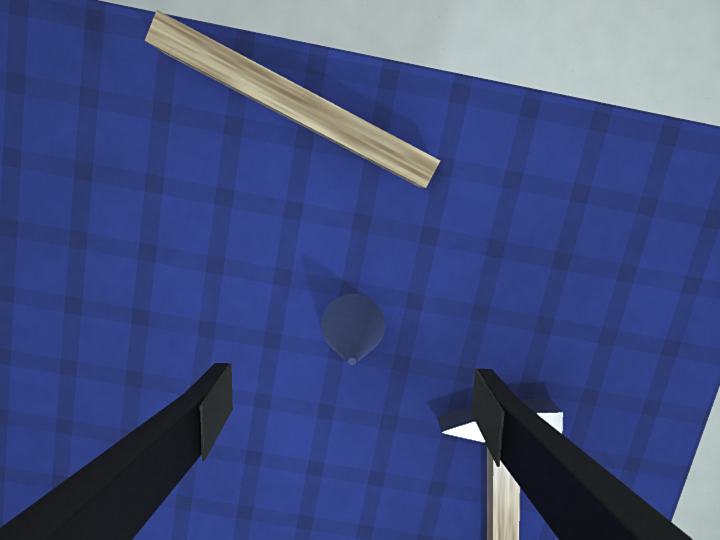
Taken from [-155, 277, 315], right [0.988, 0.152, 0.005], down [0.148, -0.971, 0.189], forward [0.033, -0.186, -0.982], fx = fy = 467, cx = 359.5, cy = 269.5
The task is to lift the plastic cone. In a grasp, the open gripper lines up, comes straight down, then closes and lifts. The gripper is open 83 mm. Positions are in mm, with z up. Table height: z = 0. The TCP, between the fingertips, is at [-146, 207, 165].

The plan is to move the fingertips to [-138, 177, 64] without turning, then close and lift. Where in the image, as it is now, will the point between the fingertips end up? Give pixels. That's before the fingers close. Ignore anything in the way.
[359, 362]

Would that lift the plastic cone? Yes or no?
Yes

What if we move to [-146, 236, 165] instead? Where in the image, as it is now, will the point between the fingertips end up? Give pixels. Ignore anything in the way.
[366, 308]

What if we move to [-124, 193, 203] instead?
[421, 509]

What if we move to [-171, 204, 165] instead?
[277, 386]

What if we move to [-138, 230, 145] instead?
[383, 312]

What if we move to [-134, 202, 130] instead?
[379, 368]

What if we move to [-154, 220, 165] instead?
[333, 348]
